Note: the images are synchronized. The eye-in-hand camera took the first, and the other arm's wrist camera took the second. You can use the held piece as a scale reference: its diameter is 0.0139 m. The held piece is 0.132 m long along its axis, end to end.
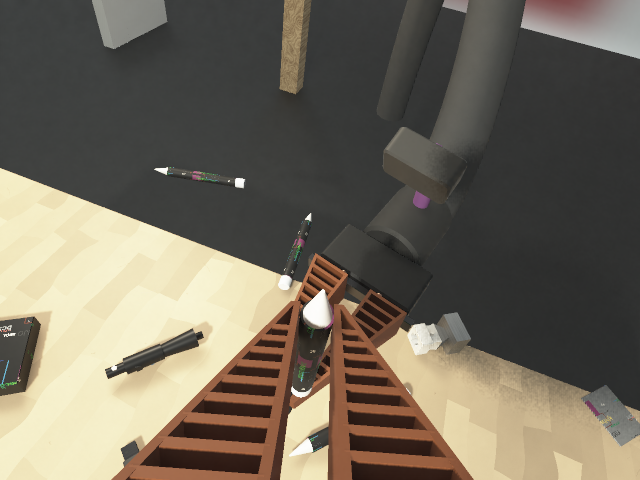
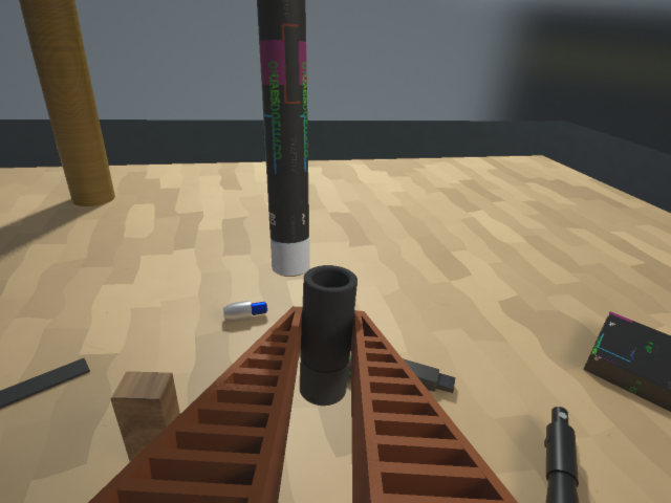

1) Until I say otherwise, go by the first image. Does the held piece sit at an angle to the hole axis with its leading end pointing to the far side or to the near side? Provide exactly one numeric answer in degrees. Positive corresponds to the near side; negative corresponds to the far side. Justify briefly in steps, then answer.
If it were straight, the held piece would be seen about 18° from end-on
It's seen about 14° from end-on
Its back end leans 18 - 14 = 4° to the near side, so its leading end points to the far side
Answer: -4

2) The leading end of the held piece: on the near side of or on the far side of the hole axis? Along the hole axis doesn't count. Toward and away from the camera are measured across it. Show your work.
The first image: leading end at [301, 386], hole at [278, 380]
The second image: leading end at [291, 269], hole at [330, 277]
Let g be the gap along the axis, d the offset away from the first image's camera, and s the offset to the right in the first image
s ≈ 14.6 mm
In the first image it looks -4.5 mm out along the axis: 0.32 g + 0.95 d - 0.08 s = -4.5
In the second image it looks 1.8 mm out along the axis: 0.87 g - 0.38 d - 0.3 s = 1.8
Solving: g = 4.9 mm, d = -5.1 mm
Answer: Near side

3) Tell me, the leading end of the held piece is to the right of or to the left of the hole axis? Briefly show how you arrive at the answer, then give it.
Leading end at [301, 386], hole at [278, 380]
Gap along the axis ≈ 4.7 mm
Pushed straight in, it lands at [300, 388]
Its miss has a component of 22.8 px right
Scale that way ≈ 1.56 px/mm
Offset = 22.8 / 1.56 = 14.6 mm
Answer: Right

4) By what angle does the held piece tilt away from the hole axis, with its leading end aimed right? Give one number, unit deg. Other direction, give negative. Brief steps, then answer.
Leading end at [301, 386]
50 mm back along its center line: [306, 361]
If it were straight, that would be at [304, 355]
The difference has a component of 2.3 px right
At about 1.88 px/mm, that's 2.3 / 1.88 = 1.2 mm
Its back end leans asin(1.2 / 50) = 1° that way, so its leading end points left
Answer: -1
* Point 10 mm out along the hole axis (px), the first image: [278, 374]
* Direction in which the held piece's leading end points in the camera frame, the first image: [-0.11, 0.57, 0.82]
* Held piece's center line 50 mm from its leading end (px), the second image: [286, 128]
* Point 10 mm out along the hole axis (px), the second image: [332, 253]
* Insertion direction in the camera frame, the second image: [-0.07, 0.90, 0.42]
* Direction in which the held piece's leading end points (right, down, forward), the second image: [-0.01, 0.92, 0.39]
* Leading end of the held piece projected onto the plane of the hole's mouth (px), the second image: [290, 280]

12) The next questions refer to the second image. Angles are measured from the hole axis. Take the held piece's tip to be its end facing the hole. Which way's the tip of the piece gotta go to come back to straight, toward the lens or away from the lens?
Away

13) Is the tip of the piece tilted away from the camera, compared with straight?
No
